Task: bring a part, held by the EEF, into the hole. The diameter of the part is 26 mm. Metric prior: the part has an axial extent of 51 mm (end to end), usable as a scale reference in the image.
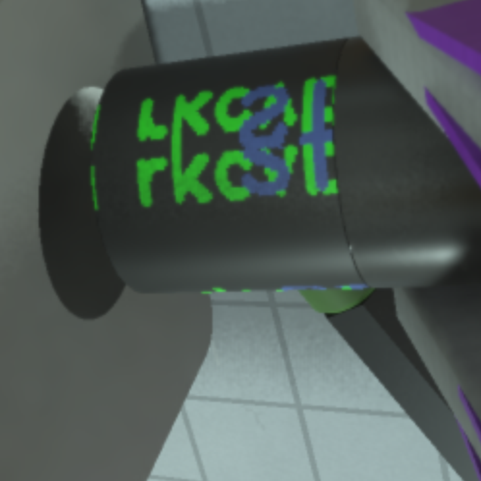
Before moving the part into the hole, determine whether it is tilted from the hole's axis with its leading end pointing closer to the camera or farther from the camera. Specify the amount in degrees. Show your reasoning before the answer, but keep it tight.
If it were straight, the part would be seen about 66° from end-on
It's seen about 67° from end-on
Its rear end leans 67 - 66 = 1° farther from the camera, so its leading end points closer to the camera
=> 1 deg closer

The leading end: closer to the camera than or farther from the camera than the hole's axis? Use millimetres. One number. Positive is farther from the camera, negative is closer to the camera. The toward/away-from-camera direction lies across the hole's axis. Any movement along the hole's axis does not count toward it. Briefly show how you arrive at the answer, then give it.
Leading end at [137, 180], hole at [94, 203]
Gap along the axis ≈ 3.7 mm
Pushed straight in, it lands at [107, 180]
Its miss has a component of 13.0 px farther from the camera
Scale that way ≈ 3.79 px/mm
Offset = 13.0 / 3.79 = 3.4 mm
=> 3.4
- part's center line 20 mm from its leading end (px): [312, 166]
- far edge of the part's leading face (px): [178, 182]
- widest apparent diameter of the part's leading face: 225 px
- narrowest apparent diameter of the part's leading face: 89 px
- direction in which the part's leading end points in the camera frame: [-0.85, 0.07, 0.52]
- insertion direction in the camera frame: [-0.84, -0.01, 0.54]
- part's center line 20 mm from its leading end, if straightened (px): [312, 181]
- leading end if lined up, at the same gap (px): [124, 203]
